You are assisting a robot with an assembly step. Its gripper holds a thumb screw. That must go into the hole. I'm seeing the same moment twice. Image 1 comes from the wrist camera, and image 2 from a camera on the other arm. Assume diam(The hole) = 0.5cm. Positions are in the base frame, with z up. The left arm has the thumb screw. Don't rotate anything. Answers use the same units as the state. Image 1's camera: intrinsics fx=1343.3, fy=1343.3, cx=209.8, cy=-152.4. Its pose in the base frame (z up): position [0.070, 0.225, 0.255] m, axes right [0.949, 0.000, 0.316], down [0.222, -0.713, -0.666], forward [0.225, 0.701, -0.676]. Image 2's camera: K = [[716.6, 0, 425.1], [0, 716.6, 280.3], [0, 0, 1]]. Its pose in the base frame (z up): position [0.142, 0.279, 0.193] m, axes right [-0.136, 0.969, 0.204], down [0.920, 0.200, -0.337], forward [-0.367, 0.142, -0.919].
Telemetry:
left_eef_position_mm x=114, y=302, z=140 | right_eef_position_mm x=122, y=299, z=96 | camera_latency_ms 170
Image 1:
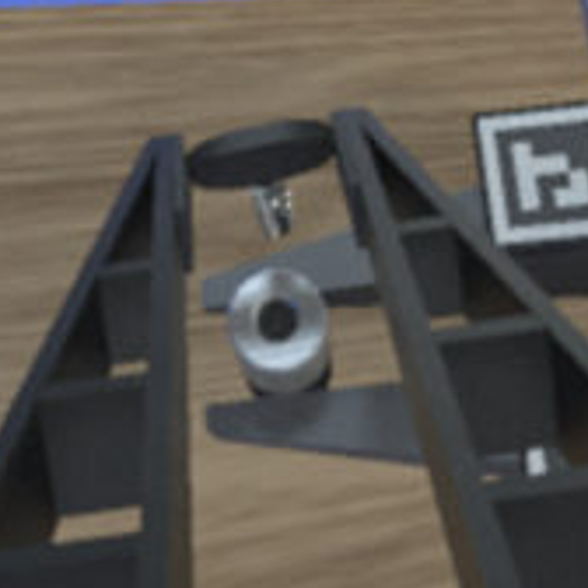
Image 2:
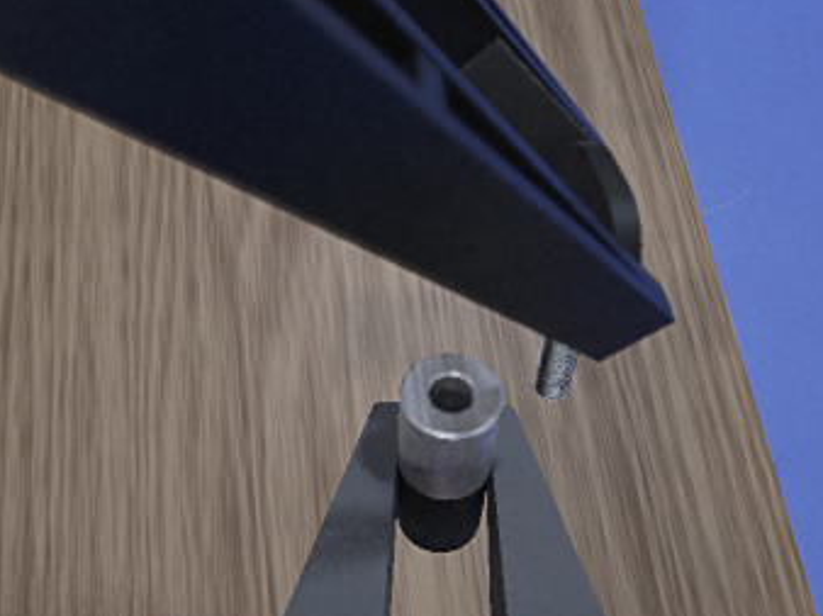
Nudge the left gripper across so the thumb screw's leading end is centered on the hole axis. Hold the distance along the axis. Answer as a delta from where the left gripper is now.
x=0, y=-10, z=-2
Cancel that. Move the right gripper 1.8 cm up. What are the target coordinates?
x=122, y=299, z=114
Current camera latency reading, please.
170 ms
